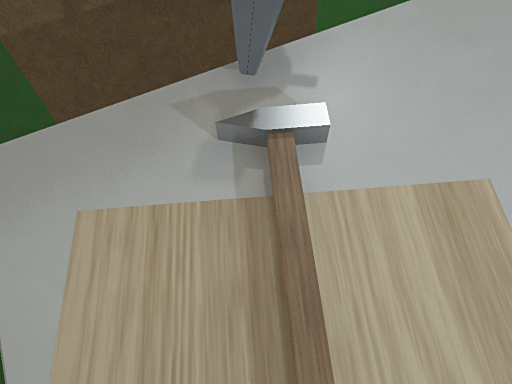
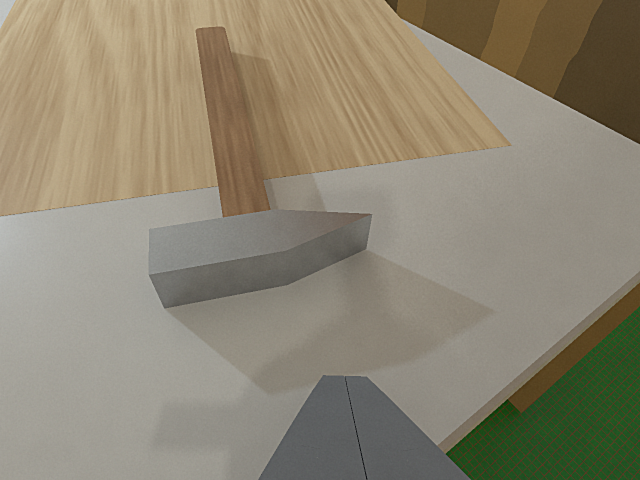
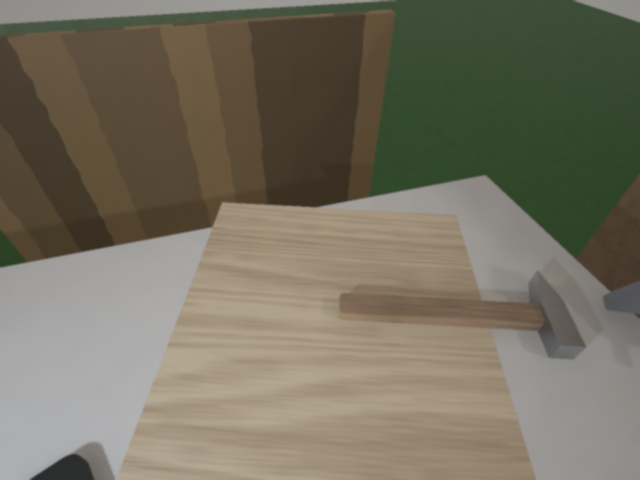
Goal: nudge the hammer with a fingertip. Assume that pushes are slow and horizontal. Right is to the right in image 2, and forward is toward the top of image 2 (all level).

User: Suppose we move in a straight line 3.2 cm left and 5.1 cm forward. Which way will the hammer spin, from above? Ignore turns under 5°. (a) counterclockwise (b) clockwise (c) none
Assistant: c
